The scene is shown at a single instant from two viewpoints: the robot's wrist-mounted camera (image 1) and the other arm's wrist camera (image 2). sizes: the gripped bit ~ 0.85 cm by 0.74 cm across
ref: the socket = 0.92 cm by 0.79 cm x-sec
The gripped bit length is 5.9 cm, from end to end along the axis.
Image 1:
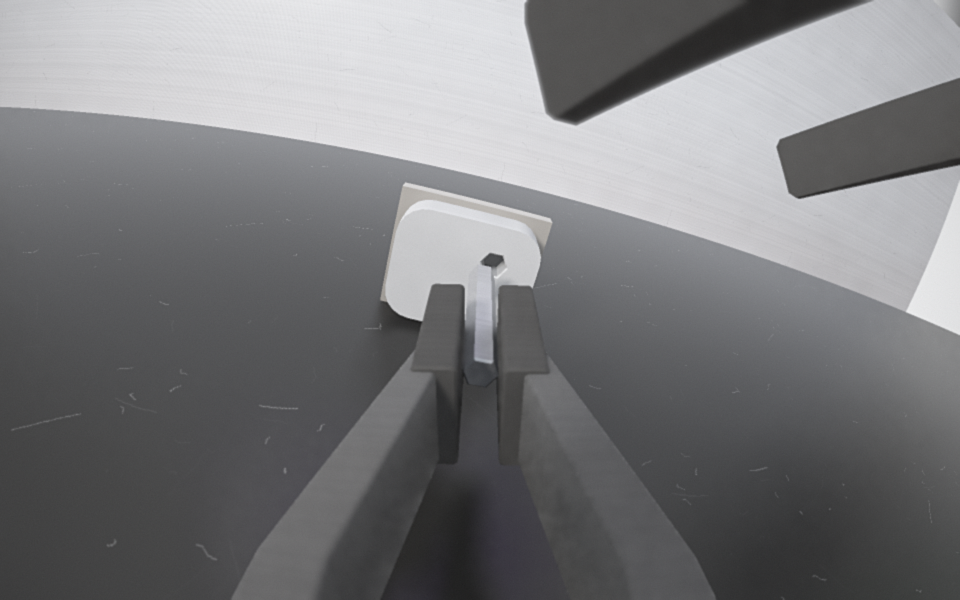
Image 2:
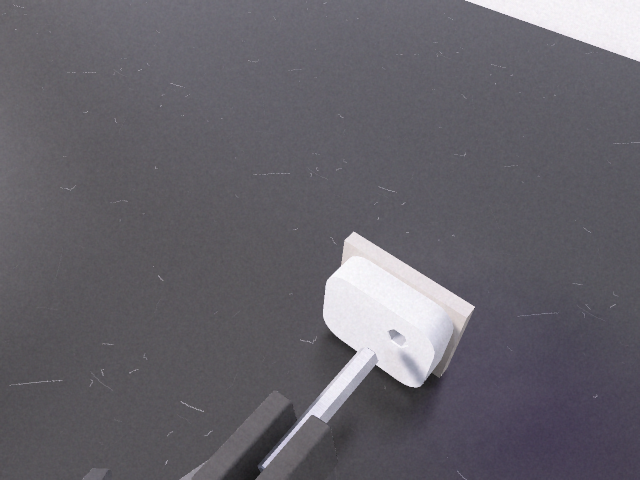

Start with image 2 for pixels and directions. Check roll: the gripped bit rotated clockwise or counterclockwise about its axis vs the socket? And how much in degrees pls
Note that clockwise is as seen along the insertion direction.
counterclockwise, 2 degrees
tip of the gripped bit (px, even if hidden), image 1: (481, 275)
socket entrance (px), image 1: (493, 265)
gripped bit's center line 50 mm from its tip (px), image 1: (480, 354)
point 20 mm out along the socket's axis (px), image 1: (494, 288)
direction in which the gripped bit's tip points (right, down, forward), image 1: [0.00, -0.43, 0.90]
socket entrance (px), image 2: (397, 338)
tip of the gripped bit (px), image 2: (370, 354)
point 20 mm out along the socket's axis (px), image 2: (367, 374)
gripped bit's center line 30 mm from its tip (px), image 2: (320, 411)
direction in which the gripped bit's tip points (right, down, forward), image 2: [0.63, -0.57, 0.53]
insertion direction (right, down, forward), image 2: [0.63, -0.57, 0.53]
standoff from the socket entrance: 0.0125 m
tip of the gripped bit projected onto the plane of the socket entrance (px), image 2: (388, 332)
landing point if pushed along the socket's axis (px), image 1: (482, 262)
